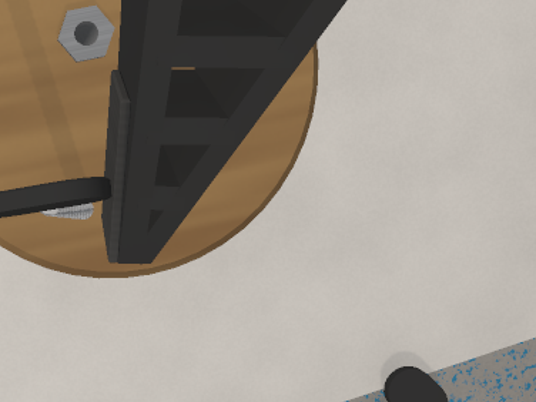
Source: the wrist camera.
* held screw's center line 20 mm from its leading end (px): [65, 205]
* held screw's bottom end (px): [83, 209]
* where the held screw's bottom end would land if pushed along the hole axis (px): [82, 207]
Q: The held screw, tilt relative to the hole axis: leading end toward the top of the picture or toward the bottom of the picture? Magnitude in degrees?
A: 8 degrees down
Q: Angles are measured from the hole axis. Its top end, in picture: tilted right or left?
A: left
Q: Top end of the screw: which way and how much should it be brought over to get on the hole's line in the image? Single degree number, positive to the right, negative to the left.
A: 13°
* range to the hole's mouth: 12.0 cm
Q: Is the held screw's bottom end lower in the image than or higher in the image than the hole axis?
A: lower
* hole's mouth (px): [86, 33]
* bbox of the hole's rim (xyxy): [74, 21, 98, 45]
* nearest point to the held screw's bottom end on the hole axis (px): [87, 31]
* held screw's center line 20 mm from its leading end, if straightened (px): [95, 222]
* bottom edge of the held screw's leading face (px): [82, 219]
